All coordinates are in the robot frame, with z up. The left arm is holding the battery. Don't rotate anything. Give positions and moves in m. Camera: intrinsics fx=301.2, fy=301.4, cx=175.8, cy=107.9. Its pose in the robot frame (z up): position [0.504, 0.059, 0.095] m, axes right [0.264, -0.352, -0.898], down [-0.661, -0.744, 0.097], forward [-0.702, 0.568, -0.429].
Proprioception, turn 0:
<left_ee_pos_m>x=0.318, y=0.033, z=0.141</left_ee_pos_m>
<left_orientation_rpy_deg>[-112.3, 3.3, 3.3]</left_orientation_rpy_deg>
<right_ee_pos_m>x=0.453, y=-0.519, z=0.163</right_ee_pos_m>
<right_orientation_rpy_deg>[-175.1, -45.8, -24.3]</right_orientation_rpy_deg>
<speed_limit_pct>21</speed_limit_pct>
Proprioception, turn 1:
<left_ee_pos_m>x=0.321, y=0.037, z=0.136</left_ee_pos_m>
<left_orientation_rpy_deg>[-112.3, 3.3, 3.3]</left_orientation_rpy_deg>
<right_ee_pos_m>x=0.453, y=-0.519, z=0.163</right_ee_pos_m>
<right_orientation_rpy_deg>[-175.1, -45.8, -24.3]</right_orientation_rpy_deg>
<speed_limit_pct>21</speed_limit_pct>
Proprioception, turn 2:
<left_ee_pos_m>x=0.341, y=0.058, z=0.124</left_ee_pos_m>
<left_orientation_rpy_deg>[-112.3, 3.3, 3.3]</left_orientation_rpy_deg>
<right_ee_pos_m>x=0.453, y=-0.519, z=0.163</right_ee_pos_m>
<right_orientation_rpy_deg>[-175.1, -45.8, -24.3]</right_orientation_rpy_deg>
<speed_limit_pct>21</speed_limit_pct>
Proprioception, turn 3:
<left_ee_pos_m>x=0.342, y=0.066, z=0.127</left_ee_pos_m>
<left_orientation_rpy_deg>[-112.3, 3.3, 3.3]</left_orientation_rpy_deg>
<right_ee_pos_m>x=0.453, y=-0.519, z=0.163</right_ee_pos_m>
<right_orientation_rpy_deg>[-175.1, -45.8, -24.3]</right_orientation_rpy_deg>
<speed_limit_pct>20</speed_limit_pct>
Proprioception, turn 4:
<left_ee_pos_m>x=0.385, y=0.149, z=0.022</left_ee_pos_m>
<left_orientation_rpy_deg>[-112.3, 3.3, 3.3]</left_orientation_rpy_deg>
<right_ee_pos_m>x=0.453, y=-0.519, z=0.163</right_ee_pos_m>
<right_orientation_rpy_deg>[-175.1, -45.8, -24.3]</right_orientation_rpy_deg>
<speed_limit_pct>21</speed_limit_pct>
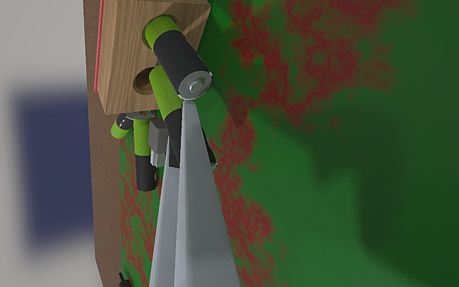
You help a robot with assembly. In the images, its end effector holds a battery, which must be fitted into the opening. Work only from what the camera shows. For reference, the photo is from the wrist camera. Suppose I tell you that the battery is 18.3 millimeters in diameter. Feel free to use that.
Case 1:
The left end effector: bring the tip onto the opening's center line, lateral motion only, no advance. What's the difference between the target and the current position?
x=-0.009, y=-0.001, z=0.005

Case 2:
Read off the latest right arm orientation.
[-175.1, -45.8, -24.3]

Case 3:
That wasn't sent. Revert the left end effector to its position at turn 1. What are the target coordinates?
x=0.321, y=0.037, z=0.136
